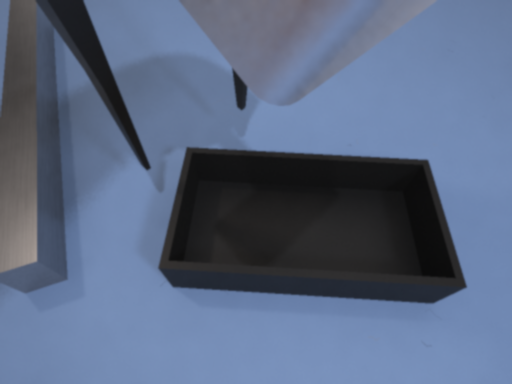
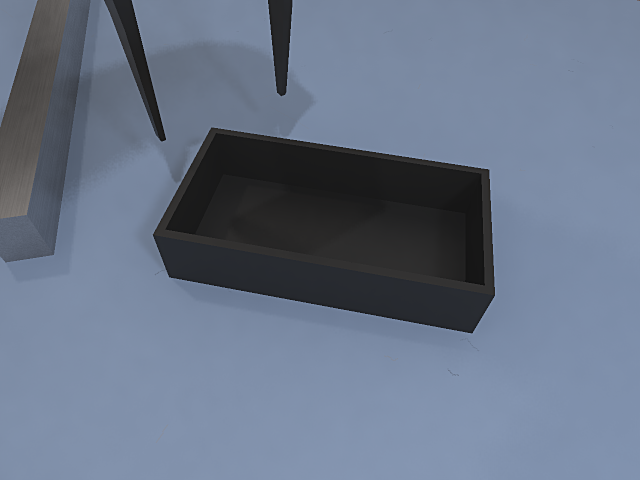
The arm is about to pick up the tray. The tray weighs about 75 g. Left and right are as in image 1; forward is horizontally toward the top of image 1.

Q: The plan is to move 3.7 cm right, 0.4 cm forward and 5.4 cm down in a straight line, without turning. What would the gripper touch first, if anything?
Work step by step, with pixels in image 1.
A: Path of the gripper's tip: [197, 135] to [257, 181]
Height above the table: 3.8 cm to -1.6 cm
After 2.5 cm, a finger hits the tray at [180, 173].
Answer: The tray
